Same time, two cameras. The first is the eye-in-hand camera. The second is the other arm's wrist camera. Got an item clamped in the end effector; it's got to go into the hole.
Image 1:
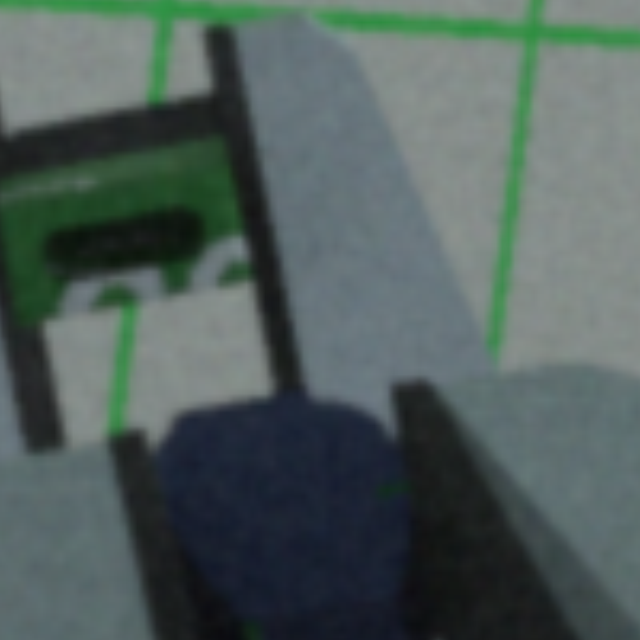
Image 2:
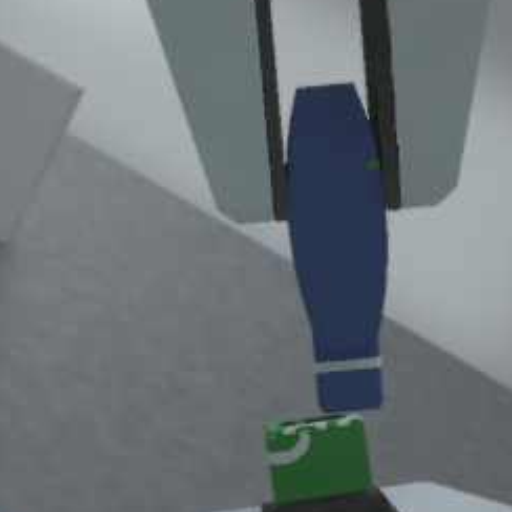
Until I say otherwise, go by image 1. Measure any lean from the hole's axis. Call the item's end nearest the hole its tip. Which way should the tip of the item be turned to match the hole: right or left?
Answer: Right

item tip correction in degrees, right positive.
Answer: 3

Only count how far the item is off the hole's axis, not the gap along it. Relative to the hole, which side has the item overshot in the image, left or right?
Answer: Right

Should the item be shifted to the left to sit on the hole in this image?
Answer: Yes

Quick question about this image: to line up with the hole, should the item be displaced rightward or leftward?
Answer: It should be displaced leftward.

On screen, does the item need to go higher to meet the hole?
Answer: Yes

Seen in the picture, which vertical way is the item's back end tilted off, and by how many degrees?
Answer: Down, 2°

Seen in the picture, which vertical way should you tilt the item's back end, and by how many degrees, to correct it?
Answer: Up, 2°

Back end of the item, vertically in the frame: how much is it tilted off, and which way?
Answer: 2°, down
